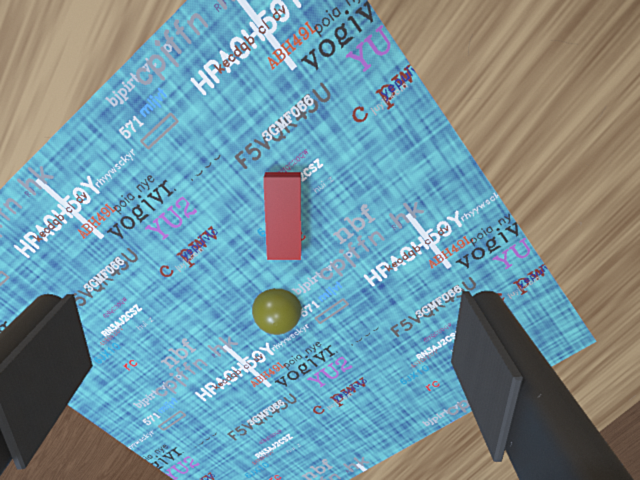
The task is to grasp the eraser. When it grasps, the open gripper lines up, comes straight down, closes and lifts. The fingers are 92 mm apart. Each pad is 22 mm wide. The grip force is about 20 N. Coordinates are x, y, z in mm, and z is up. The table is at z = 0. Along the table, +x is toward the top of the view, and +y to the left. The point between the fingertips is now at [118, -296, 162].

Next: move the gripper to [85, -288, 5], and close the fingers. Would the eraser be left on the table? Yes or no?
No

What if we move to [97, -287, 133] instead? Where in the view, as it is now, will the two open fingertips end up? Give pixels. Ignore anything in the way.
[109, 331] and [391, 329]

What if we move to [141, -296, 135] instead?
[111, 207] and [437, 206]
